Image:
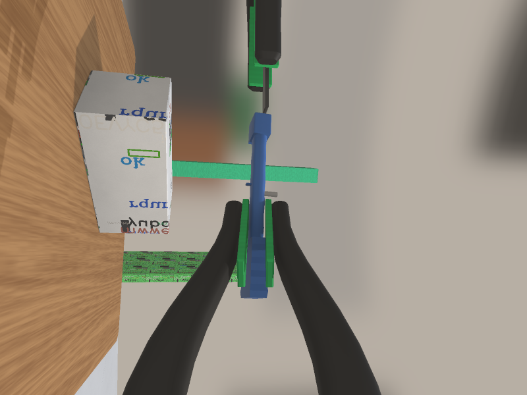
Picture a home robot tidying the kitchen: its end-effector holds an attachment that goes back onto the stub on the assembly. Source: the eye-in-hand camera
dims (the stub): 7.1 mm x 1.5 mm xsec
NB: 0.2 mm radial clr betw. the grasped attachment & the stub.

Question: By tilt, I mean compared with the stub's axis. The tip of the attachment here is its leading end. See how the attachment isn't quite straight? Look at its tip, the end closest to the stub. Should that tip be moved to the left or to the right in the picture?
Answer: Left

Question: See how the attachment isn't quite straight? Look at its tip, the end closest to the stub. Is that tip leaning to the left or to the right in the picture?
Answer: Right

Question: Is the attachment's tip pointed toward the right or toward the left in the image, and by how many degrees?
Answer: Toward the right, 1.6°

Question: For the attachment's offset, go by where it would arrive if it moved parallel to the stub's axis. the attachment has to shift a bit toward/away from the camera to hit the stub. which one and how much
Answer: away, 2 mm

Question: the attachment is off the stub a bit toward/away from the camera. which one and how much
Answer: toward, 2 mm

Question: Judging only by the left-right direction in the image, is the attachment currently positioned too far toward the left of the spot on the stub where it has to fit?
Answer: Yes

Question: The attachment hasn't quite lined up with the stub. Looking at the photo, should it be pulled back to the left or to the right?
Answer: It should be pulled back to the right.

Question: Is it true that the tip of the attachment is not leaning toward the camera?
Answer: Yes

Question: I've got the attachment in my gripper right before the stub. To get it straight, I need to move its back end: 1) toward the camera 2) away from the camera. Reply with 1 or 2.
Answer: 2

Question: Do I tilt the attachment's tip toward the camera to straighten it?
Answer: Yes.

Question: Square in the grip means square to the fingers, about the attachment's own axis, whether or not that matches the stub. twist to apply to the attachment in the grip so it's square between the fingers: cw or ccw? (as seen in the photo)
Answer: ccw
